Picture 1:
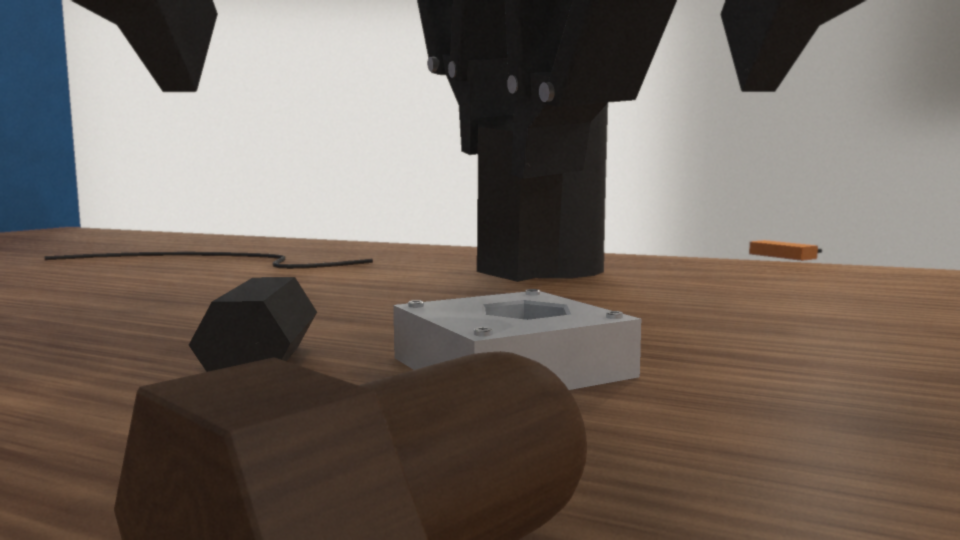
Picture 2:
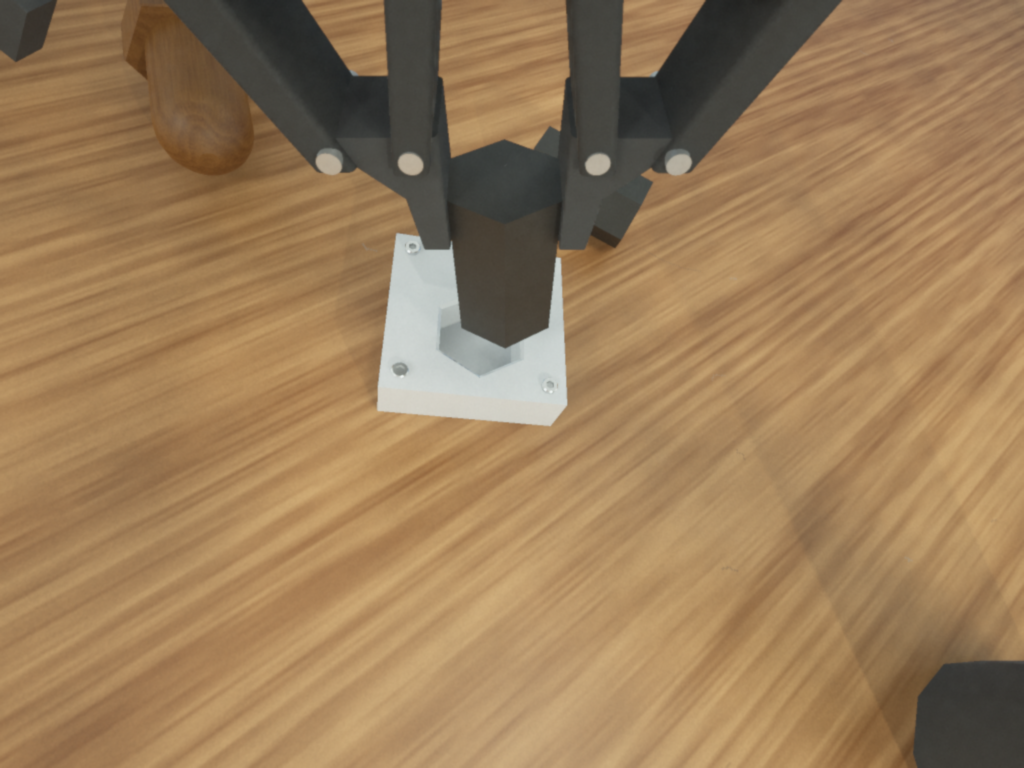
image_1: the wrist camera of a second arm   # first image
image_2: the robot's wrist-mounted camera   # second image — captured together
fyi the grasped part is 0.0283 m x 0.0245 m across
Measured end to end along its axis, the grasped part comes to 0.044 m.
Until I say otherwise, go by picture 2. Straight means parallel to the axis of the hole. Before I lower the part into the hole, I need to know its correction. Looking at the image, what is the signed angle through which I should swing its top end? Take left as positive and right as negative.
-14°
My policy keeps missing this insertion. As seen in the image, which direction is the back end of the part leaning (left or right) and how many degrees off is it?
Left, 14 degrees
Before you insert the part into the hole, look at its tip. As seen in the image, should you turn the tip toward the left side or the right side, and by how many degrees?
The left side, 14 degrees
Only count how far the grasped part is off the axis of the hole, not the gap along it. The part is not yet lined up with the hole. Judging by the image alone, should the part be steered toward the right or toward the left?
Toward the left
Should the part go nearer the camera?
Yes
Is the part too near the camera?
No
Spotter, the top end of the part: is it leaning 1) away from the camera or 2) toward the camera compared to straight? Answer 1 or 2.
1
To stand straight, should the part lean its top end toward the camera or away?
toward
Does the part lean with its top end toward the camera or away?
away
